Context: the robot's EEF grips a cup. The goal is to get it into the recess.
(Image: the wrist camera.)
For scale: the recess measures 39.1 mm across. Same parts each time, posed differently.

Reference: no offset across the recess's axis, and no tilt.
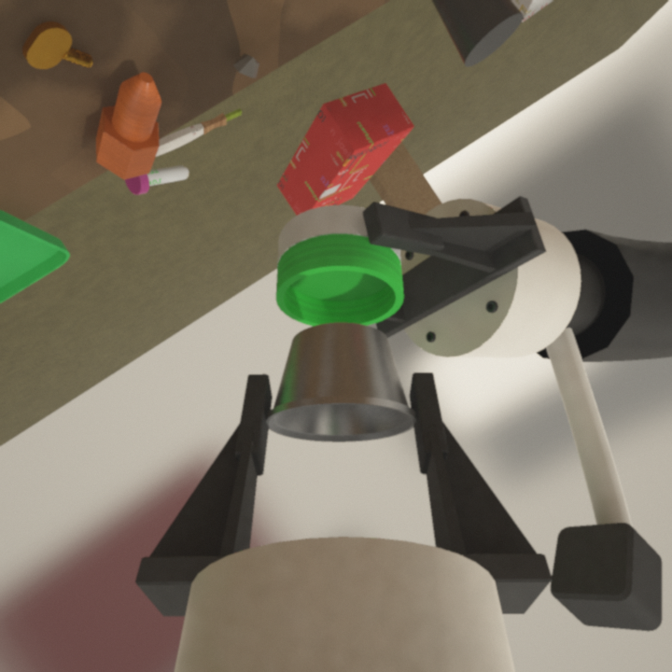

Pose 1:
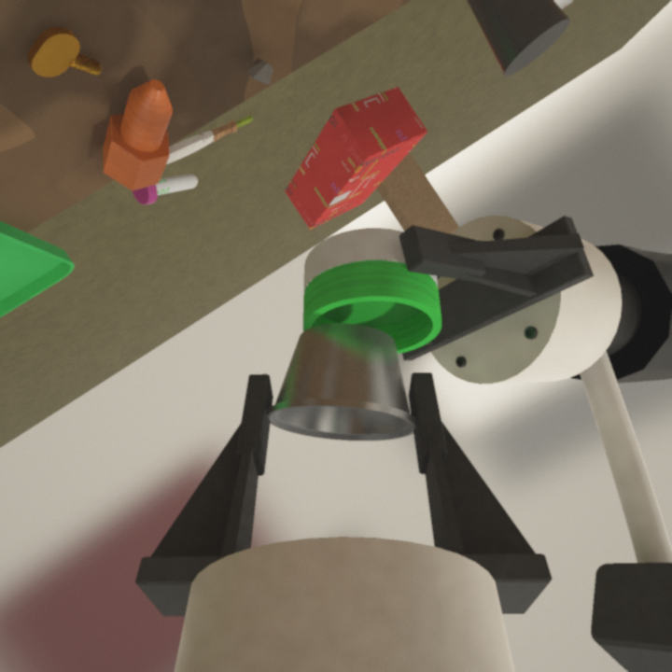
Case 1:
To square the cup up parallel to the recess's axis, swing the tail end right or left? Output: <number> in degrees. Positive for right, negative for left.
5
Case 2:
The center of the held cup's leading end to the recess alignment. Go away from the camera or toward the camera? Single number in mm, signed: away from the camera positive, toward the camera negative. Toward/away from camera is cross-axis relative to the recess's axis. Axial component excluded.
-6

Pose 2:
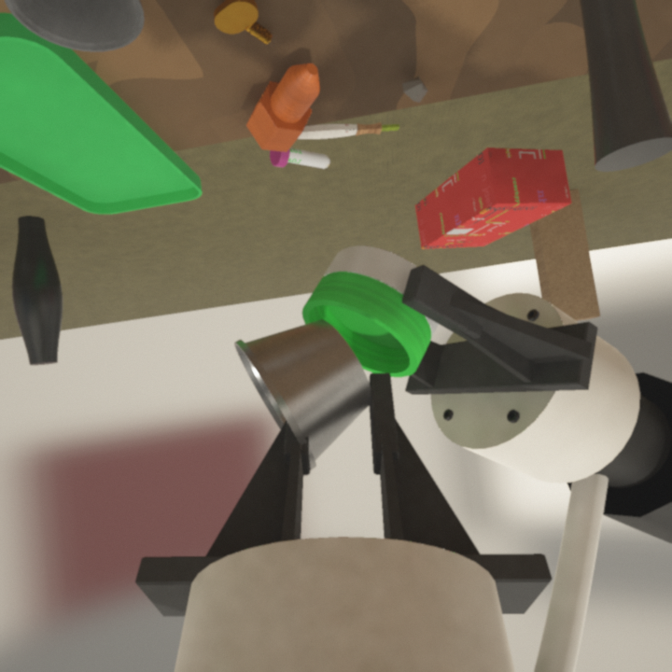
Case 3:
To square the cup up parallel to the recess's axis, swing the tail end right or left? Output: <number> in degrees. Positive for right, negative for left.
28
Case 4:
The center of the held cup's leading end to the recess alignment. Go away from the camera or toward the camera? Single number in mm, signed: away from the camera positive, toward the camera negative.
4

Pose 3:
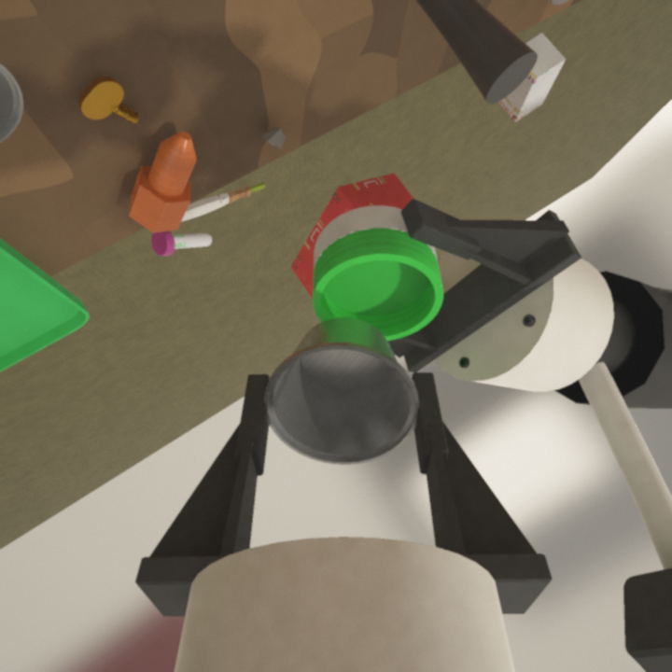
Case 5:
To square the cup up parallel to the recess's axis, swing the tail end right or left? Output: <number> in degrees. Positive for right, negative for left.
2
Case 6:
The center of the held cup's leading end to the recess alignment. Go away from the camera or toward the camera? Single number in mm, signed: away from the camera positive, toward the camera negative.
-13

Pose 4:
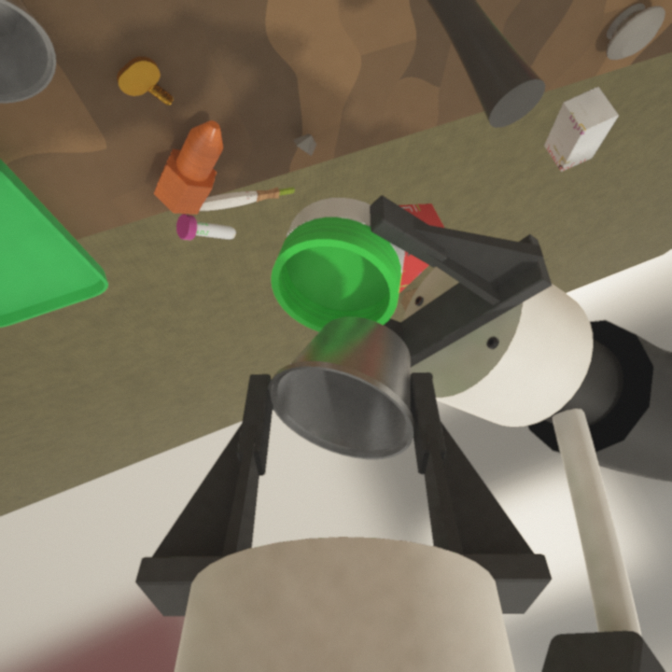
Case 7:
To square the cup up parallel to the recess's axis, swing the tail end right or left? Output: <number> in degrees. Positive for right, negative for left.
8
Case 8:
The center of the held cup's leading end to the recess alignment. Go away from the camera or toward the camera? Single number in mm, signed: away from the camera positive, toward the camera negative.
-10

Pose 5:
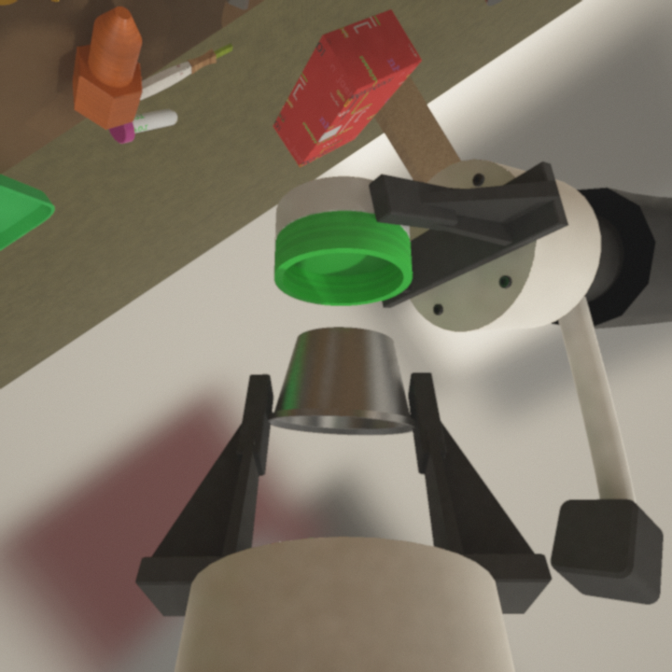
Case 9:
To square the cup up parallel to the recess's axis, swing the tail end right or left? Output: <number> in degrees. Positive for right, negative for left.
3
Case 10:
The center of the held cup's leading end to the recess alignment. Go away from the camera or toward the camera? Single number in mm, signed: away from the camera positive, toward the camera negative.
-10

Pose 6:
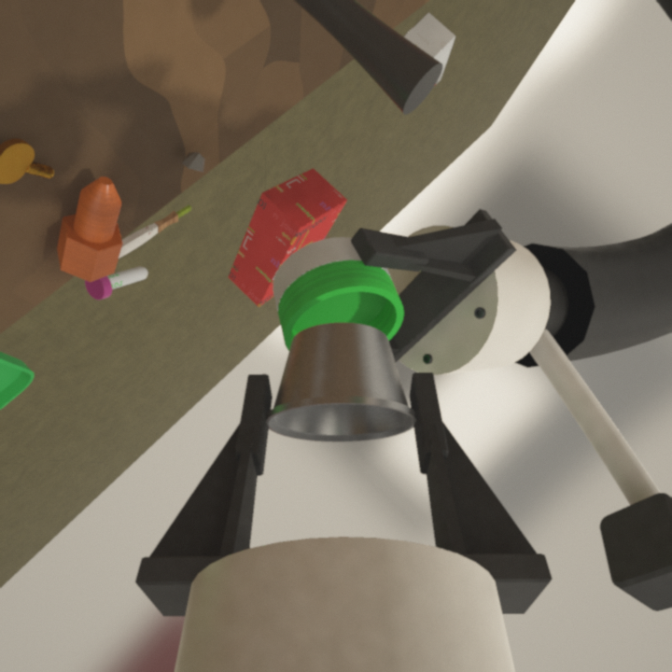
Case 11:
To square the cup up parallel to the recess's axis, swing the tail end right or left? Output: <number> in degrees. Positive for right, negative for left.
15
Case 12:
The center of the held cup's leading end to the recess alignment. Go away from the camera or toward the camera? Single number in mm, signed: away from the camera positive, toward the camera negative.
7

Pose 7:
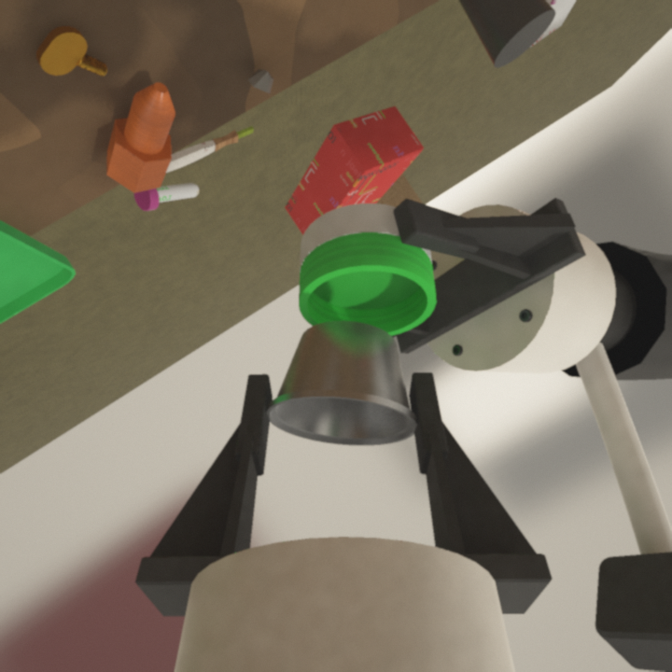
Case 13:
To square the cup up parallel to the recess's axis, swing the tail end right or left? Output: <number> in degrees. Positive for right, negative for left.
6
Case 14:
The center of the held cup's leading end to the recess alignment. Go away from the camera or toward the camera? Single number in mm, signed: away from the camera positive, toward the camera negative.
-10
